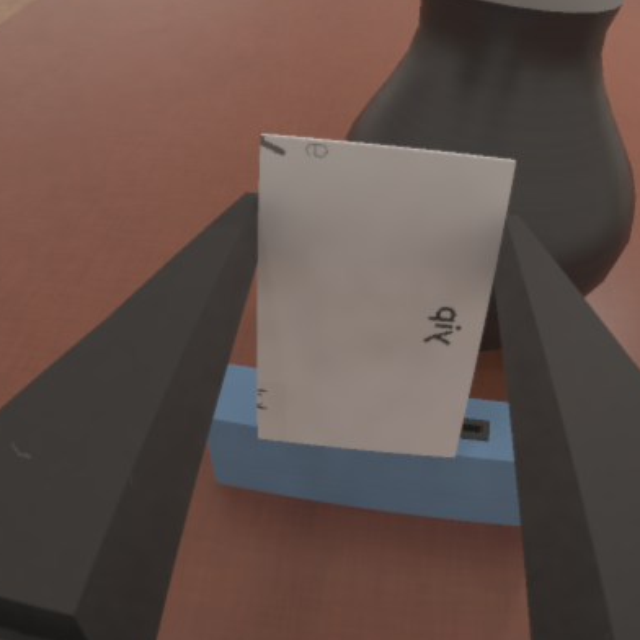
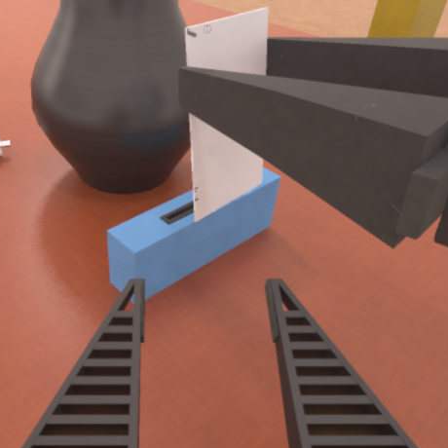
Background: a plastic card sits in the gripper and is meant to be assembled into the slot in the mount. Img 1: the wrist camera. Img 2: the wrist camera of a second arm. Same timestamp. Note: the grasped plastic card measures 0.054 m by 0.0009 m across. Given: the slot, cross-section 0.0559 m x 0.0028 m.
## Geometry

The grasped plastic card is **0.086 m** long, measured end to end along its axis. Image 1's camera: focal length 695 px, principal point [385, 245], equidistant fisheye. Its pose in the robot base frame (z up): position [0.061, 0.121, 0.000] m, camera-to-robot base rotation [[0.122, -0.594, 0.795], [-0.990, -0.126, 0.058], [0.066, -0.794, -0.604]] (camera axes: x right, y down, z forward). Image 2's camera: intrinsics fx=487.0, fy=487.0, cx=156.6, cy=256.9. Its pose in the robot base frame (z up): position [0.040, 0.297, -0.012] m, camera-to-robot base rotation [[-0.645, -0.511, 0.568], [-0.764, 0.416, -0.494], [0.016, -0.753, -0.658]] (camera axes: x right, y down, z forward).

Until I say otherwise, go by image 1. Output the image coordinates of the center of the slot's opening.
[393, 417]
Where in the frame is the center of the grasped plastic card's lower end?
[356, 448]
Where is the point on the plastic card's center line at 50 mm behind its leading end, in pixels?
[372, 293]
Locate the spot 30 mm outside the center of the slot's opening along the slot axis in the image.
[401, 352]
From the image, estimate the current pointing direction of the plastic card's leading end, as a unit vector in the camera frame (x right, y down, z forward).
[-0.10, 0.88, 0.46]
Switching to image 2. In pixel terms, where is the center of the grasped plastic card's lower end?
[230, 201]
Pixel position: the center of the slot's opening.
[204, 199]
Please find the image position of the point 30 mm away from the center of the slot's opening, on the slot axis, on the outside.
[208, 153]
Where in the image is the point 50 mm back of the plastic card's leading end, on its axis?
[229, 103]
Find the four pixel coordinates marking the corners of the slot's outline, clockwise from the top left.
[165, 217], [235, 182], [239, 184], [169, 219]
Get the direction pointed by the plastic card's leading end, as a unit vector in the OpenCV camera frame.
[0.08, 0.84, 0.54]
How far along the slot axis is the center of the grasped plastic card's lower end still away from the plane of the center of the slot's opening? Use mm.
17 mm
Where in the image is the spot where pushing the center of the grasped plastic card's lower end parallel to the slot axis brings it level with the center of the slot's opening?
[226, 227]
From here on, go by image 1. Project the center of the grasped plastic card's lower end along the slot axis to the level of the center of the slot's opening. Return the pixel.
[354, 481]
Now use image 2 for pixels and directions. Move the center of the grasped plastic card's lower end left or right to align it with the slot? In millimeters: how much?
Left, 14 mm
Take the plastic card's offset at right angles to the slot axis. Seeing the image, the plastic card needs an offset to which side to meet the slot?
The left
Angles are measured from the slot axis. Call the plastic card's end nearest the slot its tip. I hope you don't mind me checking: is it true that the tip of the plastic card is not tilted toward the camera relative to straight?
No
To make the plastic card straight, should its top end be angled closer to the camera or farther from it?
It should be angled closer to the camera.
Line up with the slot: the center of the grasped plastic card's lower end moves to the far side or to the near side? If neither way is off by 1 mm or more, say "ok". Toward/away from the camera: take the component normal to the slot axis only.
Far side
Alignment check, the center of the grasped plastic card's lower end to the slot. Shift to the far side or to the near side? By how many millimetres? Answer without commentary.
Far side, 23 mm
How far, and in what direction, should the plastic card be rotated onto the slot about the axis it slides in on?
5 degrees clockwise
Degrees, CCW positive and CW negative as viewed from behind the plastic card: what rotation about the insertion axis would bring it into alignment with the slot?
-5°
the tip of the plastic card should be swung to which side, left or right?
left
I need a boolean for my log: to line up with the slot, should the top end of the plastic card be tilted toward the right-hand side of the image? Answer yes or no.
yes
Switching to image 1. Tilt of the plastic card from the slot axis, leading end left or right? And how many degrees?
Left, 1°
